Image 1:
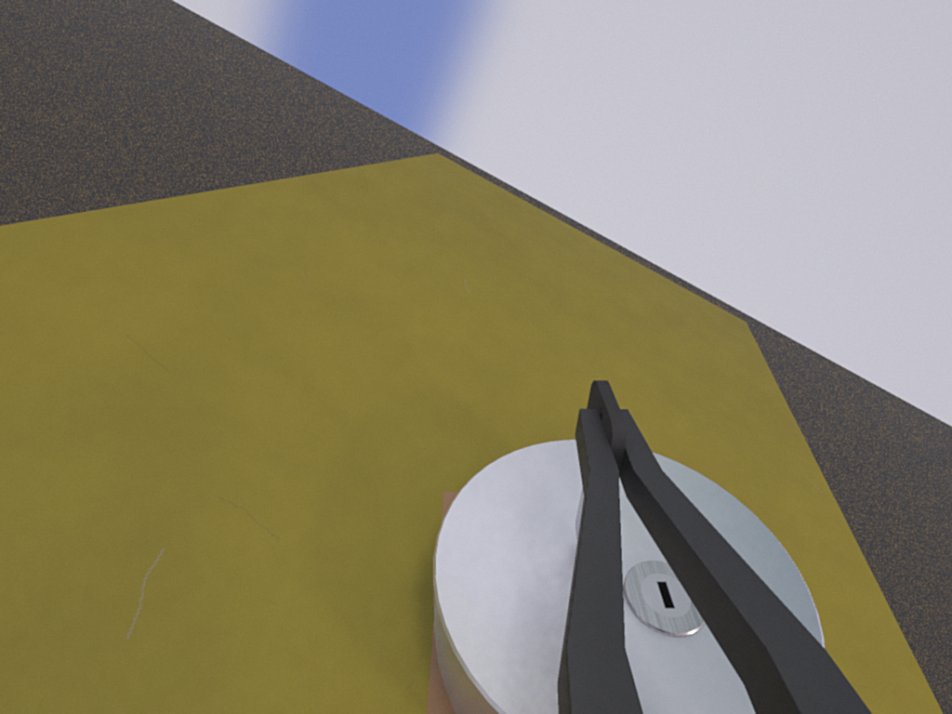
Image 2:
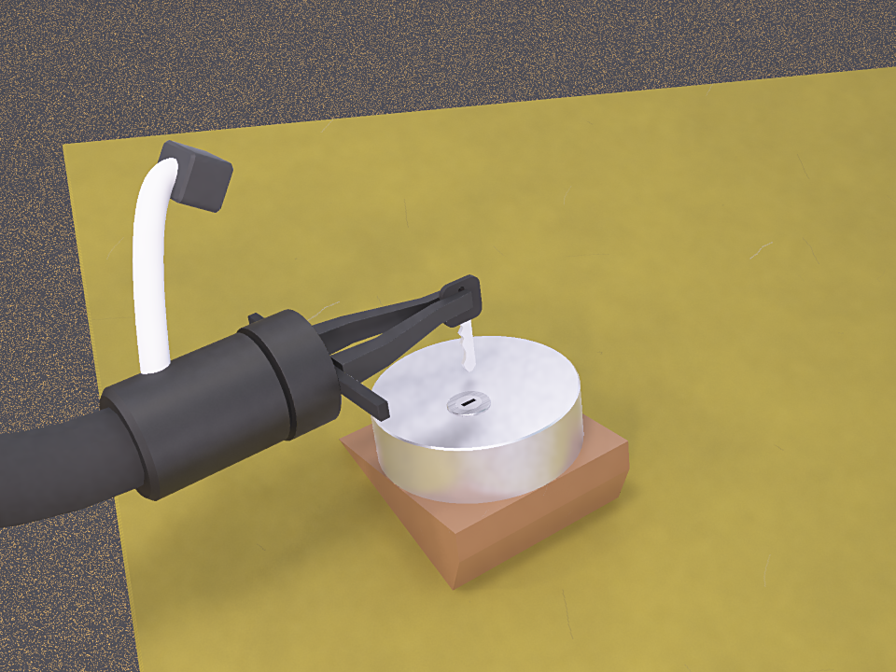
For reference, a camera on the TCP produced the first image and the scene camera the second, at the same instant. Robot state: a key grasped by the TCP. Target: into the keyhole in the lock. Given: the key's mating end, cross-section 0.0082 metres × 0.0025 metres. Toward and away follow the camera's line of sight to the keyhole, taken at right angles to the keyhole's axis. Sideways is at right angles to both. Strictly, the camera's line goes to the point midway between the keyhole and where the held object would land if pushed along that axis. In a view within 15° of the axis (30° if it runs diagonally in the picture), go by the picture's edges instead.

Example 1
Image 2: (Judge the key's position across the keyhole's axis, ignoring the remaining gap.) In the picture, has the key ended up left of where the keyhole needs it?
No
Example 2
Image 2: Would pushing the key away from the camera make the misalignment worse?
Yes
